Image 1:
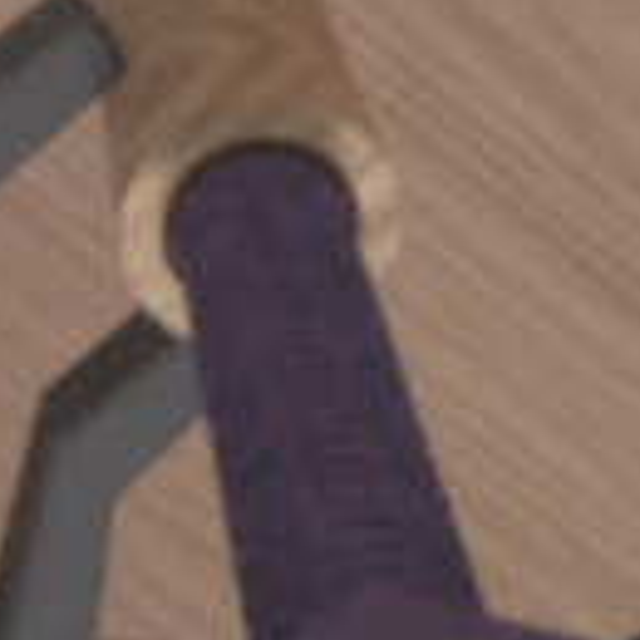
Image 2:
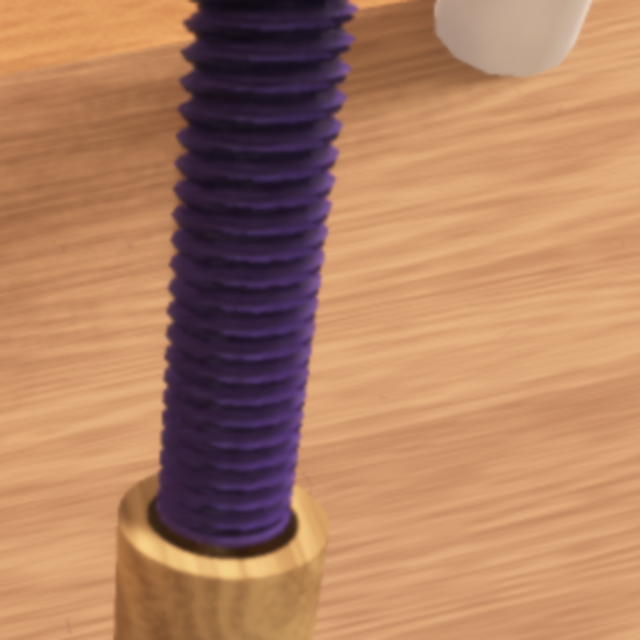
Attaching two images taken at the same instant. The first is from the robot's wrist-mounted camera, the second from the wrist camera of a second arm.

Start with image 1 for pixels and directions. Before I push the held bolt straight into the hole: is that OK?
Yes. It's lined up and straight, so guide it straight in.
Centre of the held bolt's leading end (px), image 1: (261, 233)
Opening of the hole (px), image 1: (260, 230)
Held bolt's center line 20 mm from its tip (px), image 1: (301, 384)
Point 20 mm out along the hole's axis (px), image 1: (300, 380)
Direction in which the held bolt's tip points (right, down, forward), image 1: [-0.03, -0.47, 0.88]
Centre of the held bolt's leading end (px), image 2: (222, 512)
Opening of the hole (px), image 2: (222, 516)
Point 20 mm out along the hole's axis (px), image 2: (242, 302)
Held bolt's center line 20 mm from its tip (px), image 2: (242, 297)
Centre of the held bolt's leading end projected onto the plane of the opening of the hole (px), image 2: (222, 516)
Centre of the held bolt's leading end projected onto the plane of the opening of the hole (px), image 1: (260, 230)
